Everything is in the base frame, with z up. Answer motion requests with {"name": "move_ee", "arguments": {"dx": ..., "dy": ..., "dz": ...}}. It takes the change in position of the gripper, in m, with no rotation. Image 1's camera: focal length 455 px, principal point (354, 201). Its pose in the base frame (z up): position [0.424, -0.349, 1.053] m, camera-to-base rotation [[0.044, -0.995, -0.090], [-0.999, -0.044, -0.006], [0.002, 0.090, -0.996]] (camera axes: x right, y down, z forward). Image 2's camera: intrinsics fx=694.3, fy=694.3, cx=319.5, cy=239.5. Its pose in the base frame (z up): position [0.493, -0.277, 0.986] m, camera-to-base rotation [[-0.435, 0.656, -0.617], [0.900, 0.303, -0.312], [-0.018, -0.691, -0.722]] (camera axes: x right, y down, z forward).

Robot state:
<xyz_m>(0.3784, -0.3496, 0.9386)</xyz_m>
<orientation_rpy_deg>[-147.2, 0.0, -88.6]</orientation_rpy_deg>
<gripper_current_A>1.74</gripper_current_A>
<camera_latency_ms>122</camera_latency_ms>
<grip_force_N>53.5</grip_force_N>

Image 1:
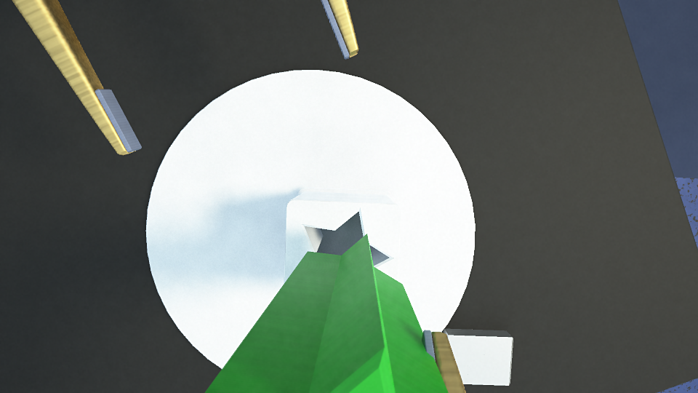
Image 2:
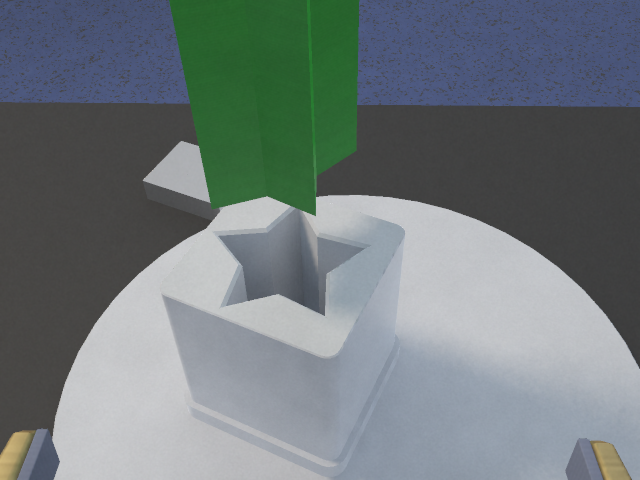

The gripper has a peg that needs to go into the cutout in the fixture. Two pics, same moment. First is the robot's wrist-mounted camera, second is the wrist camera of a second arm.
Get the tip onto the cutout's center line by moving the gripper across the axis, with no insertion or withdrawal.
{"name": "move_ee", "arguments": {"dx": 0.0048, "dy": 0.0042, "dz": 0.0000}}
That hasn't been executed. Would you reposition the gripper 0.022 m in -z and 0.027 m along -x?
{"name": "move_ee", "arguments": {"dx": -0.0270, "dy": 0.0000, "dz": -0.0220}}
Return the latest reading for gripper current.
1.74 A
